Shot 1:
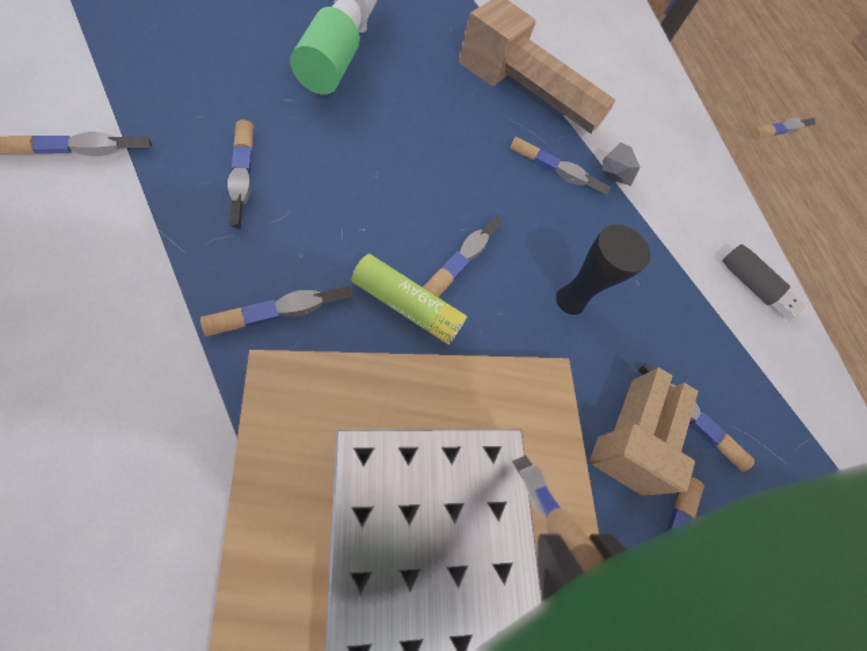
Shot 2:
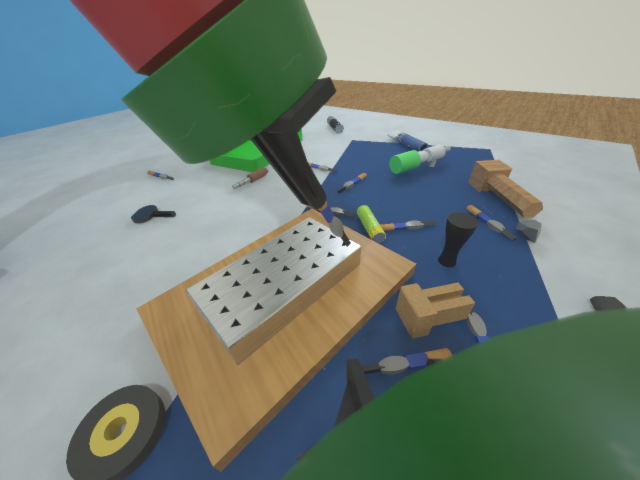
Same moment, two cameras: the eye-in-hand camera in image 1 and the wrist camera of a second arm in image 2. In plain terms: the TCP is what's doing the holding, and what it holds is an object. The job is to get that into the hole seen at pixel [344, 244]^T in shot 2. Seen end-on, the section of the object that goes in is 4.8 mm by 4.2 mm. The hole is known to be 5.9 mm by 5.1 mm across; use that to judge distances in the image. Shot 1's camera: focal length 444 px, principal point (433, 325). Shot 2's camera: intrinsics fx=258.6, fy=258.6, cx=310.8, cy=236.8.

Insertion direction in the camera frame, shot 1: [-0.18, 0.40, 0.90]
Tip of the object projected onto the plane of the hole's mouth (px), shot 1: (513, 464)
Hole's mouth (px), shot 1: (492, 452)
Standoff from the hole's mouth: 5.9 mm
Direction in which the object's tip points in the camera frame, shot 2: [0.47, 0.58, 0.66]
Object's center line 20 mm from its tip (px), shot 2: (337, 228)
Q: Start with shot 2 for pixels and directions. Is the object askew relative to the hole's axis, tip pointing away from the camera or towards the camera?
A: Away
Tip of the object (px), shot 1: (520, 461)
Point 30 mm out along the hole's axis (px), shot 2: (345, 213)
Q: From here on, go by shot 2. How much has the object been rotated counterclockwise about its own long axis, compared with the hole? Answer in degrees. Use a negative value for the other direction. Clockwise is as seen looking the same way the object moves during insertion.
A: +22.8
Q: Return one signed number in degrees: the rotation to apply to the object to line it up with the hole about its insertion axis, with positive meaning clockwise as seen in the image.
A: 22.8
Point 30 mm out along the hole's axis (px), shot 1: (527, 435)
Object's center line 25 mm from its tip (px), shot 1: (539, 492)
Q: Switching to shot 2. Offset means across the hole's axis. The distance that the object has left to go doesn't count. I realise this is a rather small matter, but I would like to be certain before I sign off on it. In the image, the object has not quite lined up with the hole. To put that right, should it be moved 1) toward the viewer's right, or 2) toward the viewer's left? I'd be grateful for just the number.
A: 2
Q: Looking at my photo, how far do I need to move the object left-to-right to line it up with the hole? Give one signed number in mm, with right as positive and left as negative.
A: -2.8 mm
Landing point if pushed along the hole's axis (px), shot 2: (347, 250)
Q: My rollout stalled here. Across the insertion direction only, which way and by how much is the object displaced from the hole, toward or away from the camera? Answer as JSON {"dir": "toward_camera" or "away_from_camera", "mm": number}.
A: {"dir": "toward_camera", "mm": 7.1}
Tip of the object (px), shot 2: (348, 244)
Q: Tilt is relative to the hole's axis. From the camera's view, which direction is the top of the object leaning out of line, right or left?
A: Left
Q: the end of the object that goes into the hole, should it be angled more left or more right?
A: left
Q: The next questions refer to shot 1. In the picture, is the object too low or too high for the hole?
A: It's too low in the picture.
